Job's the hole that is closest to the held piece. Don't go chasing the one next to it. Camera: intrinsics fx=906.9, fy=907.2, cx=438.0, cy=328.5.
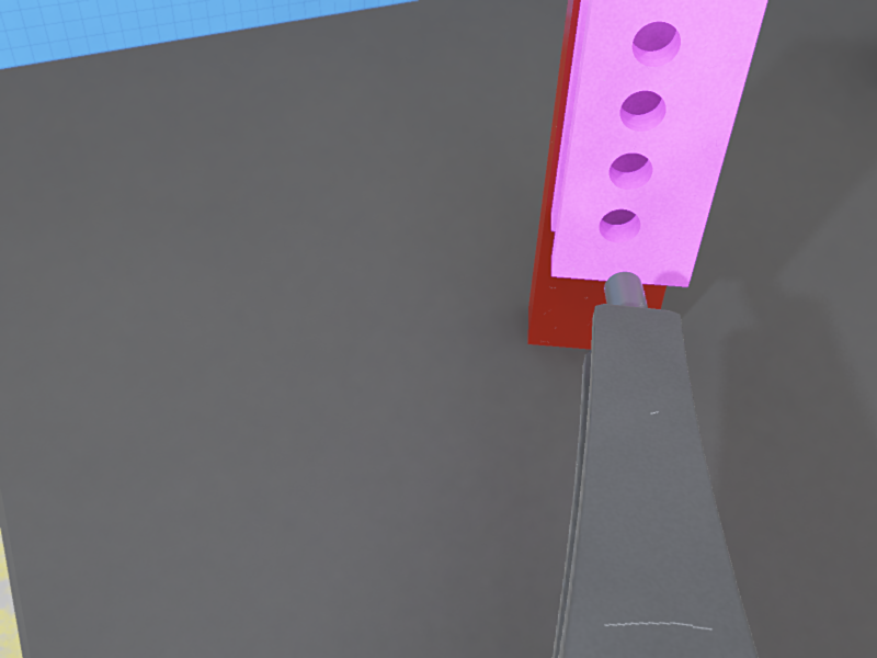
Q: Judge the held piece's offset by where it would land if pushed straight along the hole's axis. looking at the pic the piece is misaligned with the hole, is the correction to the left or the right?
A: to the right
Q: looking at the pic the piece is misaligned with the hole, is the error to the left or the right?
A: to the left
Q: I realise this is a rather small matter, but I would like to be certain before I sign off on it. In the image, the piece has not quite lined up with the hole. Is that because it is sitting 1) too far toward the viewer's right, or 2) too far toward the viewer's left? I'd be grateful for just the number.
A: 2
